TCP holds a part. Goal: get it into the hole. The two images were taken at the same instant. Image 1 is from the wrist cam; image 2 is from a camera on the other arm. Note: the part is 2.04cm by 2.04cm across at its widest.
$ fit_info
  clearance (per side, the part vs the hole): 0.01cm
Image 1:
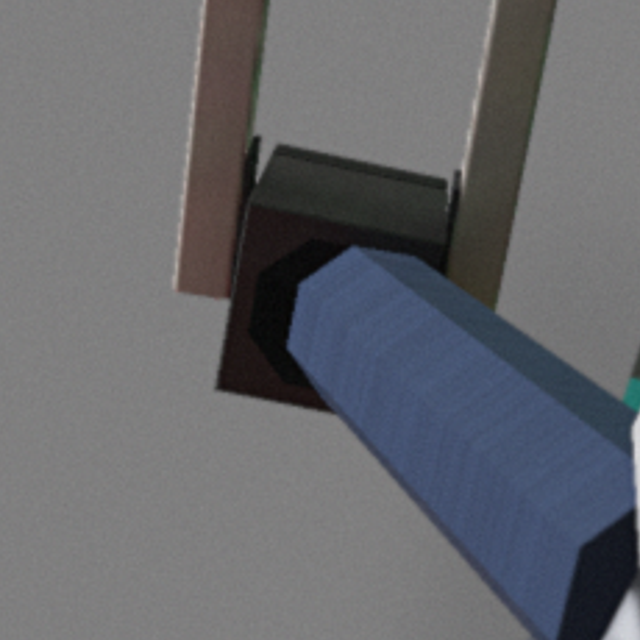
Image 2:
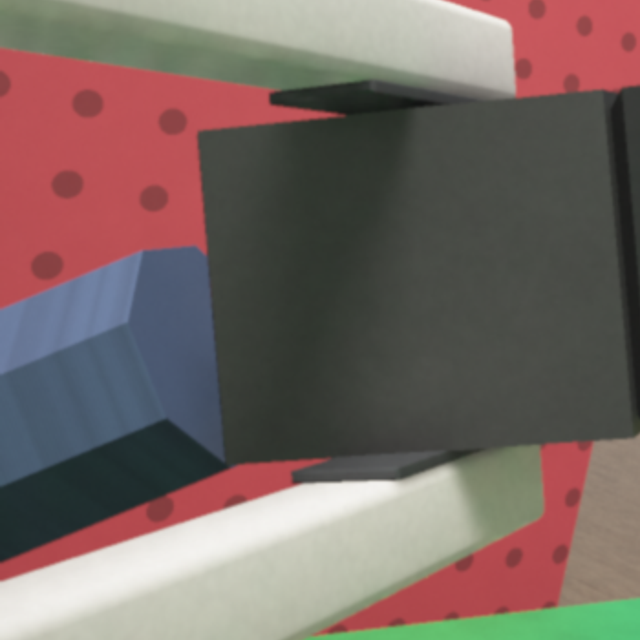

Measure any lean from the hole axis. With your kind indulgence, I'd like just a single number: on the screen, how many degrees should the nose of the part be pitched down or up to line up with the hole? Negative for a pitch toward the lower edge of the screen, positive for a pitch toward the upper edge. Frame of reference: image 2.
-18°

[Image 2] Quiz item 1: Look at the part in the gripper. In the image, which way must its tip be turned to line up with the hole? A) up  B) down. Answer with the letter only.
B

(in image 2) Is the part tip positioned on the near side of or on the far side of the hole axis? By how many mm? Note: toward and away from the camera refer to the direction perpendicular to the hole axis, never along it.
Near side, 2 mm

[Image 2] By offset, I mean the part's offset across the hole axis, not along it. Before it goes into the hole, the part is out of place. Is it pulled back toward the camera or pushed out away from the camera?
Pulled back

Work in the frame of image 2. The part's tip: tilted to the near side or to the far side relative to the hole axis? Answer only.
Far side

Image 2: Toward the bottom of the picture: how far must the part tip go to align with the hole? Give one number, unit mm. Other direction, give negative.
-6
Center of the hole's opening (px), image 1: (328, 318)
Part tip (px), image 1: (368, 327)
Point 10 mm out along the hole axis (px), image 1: (323, 339)
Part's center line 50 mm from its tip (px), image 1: (495, 441)
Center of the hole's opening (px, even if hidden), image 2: (300, 284)
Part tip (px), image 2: (213, 352)
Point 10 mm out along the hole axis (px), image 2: (198, 292)
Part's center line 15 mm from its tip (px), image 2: (61, 415)
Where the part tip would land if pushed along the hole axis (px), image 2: (292, 346)
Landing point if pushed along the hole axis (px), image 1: (370, 311)

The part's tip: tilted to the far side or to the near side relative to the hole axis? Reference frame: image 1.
Far side

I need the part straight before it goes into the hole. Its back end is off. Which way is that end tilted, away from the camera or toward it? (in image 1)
Toward the camera.
